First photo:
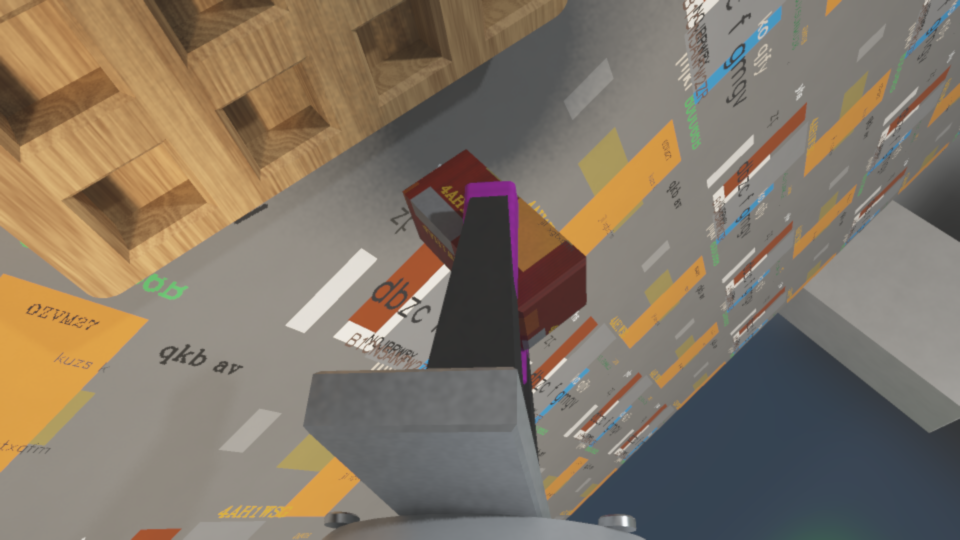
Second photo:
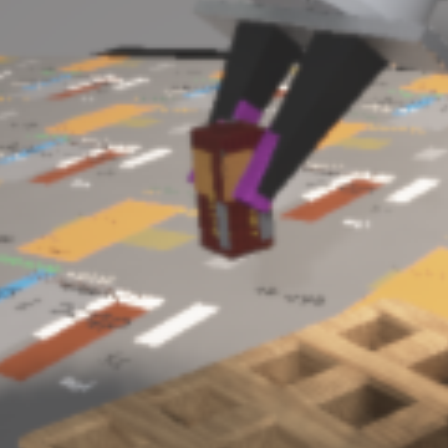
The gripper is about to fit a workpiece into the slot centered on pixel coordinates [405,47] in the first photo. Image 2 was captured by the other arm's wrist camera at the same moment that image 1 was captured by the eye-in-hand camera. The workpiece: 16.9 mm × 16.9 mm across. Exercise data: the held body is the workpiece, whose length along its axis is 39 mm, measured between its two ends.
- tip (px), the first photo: [440, 193]
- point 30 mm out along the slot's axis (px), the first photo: [474, 104]
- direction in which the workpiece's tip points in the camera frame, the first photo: [-0.60, -0.62, 0.50]
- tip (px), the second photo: [237, 248]
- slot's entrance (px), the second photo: [197, 400]
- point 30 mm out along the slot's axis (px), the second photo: [186, 314]
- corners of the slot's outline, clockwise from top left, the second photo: [151, 400], [207, 378], [244, 400], [186, 424]
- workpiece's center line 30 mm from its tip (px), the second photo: [230, 156]
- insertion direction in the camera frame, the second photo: [0.06, 0.91, 0.42]
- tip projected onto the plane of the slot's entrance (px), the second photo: [250, 377]
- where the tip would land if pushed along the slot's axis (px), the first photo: [338, 92]

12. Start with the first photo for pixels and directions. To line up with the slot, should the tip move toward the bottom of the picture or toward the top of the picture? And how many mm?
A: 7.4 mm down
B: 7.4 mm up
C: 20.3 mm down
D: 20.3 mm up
D

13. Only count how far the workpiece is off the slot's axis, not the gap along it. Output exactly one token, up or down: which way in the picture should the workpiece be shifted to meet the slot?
up

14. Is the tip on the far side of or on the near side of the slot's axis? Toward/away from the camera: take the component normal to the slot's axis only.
near side

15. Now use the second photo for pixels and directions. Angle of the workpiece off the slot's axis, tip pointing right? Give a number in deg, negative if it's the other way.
0

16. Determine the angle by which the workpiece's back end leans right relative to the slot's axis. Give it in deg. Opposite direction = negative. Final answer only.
0
